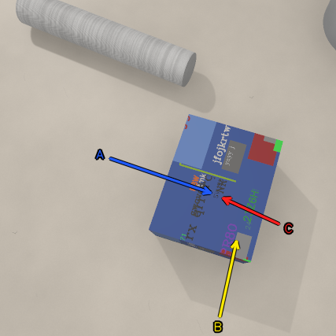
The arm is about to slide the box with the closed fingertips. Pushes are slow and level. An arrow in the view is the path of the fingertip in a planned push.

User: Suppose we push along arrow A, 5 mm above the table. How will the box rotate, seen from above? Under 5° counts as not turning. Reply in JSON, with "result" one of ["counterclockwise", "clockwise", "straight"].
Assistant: {"result": "straight"}
